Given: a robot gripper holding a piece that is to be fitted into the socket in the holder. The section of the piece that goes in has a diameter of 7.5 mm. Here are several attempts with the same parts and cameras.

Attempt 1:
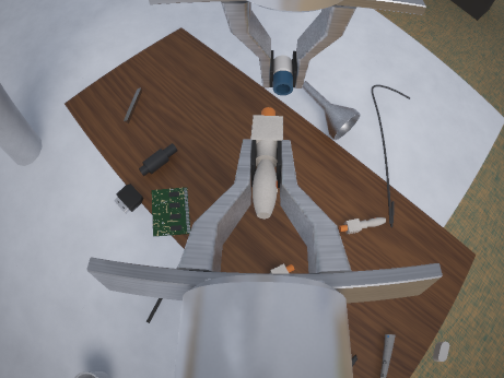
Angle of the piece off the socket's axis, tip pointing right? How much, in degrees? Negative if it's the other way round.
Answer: 1

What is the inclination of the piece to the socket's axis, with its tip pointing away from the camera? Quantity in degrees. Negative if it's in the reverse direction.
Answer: 11

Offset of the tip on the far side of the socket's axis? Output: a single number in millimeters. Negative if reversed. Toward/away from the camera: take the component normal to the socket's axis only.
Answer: -2.3
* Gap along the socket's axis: 18.4 mm

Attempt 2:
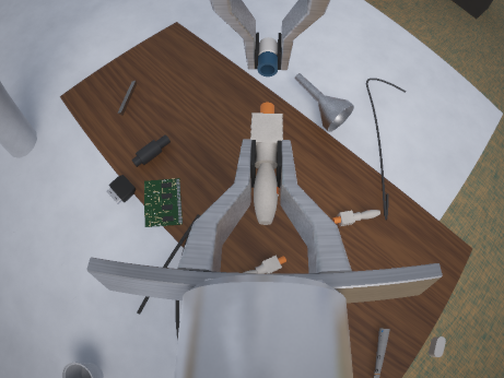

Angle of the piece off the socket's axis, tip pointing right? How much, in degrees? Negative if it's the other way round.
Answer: 0

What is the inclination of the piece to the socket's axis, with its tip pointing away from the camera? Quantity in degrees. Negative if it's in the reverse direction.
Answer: 0

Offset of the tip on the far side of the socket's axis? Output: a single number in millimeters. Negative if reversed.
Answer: 0.0
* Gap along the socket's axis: 26.7 mm

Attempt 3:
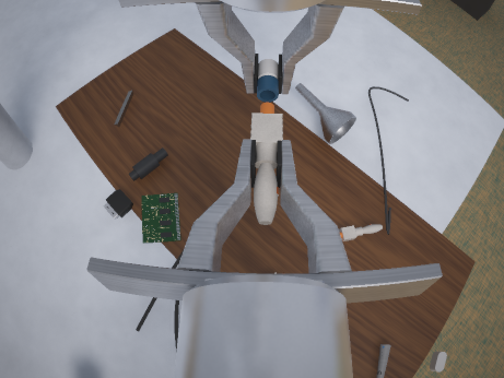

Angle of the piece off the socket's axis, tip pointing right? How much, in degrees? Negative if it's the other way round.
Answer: 0

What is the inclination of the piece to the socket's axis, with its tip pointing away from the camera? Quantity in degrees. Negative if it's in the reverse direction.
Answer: 0

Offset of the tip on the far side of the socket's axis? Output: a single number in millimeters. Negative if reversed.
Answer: 0.0
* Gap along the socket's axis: 7.6 mm

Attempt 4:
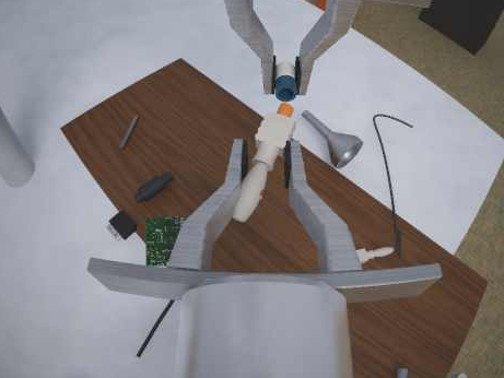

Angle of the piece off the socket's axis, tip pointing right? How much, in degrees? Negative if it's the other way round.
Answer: 22

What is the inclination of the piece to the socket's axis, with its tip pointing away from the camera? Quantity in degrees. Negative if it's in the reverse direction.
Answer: -12

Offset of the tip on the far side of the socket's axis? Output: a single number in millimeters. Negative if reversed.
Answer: -1.6
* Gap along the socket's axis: 11.9 mm

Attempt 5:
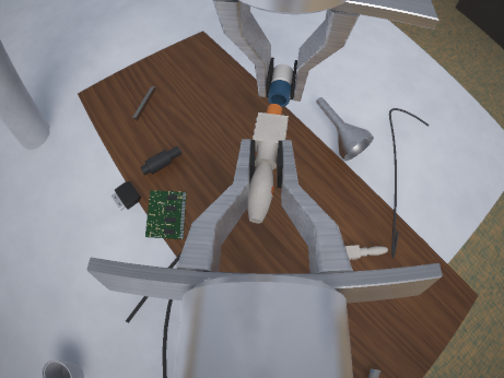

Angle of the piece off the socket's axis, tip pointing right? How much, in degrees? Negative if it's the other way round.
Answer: 0

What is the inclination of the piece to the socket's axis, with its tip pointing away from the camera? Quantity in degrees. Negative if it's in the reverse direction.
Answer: 0

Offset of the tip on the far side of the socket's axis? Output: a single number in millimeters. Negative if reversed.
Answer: 0.4
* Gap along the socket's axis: 5.7 mm

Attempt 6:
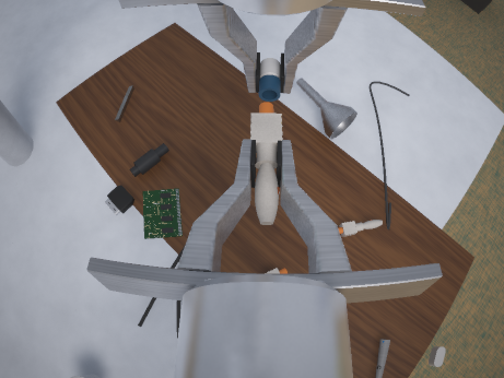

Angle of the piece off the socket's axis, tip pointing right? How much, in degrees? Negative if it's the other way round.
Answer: -1

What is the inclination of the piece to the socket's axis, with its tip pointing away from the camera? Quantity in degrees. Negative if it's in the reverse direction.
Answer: 1

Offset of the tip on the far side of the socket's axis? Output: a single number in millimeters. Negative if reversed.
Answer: -0.1
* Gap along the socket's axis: 7.5 mm
